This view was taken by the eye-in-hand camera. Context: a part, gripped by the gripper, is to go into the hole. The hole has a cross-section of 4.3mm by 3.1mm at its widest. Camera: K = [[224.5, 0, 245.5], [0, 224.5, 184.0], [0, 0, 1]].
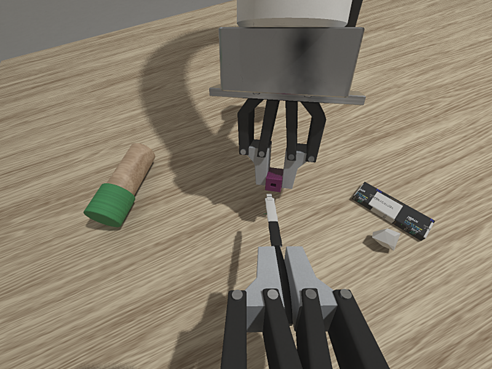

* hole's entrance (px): (273,185)
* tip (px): (268,195)
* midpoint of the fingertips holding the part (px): (278,259)
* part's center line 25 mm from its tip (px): (272,218)
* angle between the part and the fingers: 6°
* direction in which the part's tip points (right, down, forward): [-0.02, -0.59, 0.80]
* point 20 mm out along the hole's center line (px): (270,197)
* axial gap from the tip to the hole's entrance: 13.7 mm
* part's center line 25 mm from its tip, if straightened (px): (264,213)
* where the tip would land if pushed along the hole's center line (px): (271,187)
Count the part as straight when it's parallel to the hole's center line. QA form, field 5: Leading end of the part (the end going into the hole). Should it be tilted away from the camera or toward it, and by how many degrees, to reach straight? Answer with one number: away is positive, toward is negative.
7°
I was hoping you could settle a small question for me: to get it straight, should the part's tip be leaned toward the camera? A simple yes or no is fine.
No
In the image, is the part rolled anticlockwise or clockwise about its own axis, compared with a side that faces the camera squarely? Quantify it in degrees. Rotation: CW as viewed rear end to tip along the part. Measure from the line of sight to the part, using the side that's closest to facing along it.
Can't tell exactly from this view: probably between 58° clockwise and 0°. A closer look or another angle would help.
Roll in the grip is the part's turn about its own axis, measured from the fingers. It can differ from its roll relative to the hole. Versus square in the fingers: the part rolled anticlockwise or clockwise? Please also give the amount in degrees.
Can't tell exactly from this view: somewhere between 36° clockwise and 21° anticlockwise. A closer look or another angle would help.
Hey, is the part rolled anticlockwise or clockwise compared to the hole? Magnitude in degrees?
Hard to tell from this view: probably between 20° clockwise and 38° anticlockwise. A closer look or another angle would help.
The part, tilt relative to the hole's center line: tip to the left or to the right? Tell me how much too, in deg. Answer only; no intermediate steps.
15° left
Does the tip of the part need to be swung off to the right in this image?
Yes.
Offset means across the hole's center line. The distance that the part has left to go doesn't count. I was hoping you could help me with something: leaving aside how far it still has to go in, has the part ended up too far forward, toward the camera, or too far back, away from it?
back
